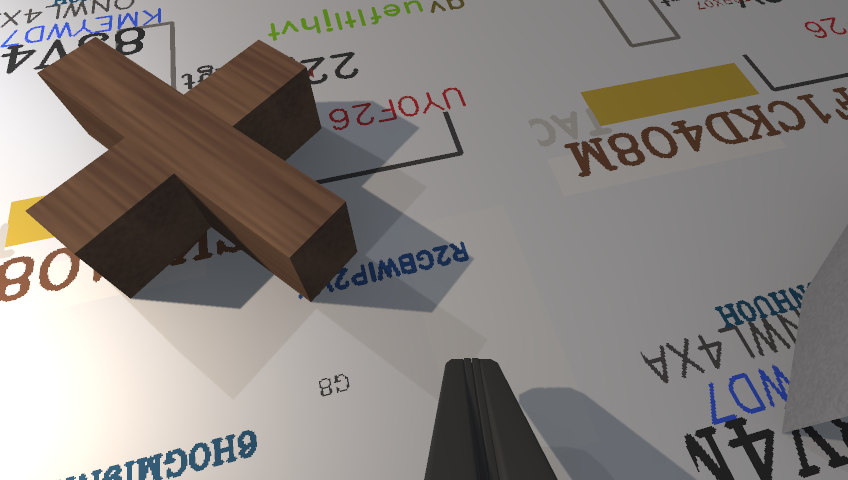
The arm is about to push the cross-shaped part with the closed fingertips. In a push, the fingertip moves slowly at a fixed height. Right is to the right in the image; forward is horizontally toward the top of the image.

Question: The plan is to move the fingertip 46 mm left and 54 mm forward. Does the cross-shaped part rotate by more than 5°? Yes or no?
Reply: Yes
